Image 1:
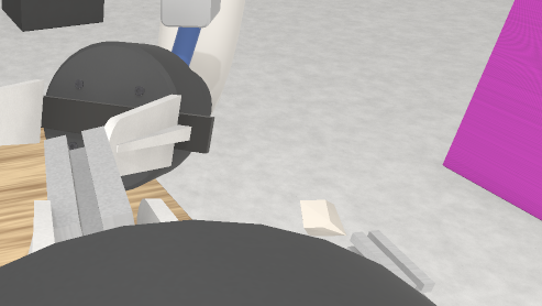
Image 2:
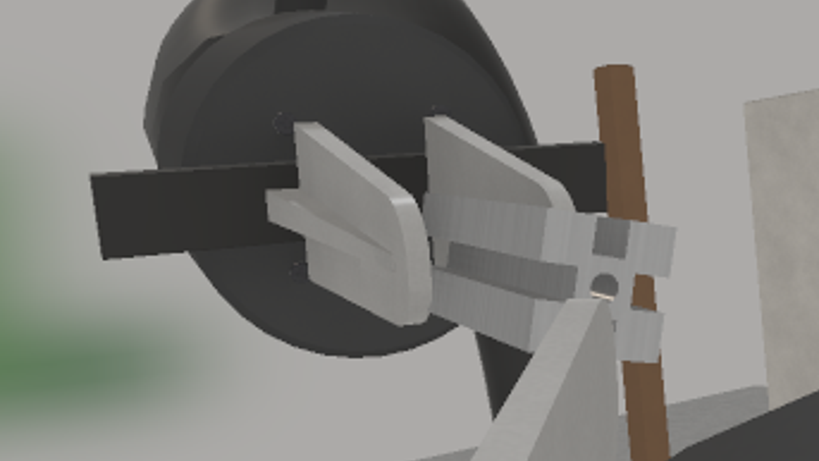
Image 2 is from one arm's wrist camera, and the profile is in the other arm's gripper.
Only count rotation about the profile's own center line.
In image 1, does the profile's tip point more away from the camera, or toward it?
away

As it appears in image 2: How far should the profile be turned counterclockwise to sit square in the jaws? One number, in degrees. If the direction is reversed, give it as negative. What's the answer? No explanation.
13

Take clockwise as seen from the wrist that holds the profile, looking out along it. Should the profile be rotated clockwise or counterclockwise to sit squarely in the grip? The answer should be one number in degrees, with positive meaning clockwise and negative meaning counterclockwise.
13

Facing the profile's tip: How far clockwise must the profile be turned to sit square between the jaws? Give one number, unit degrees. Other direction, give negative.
-13
